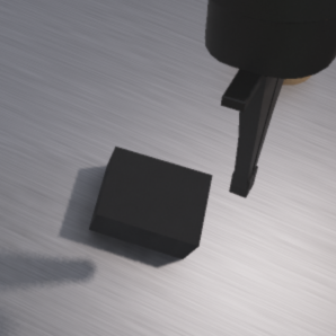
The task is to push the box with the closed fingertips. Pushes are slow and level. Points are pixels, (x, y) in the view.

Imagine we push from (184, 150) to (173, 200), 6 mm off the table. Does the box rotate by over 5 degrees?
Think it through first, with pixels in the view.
In the view, it goes mostly down.
The center of mass is at (149, 202). Projected to the push's height, it's at (145, 208).
The push's line passes right of the center of mass.
Pushing down, right of the center of mass, turns it clockwise.
Answer: Yes
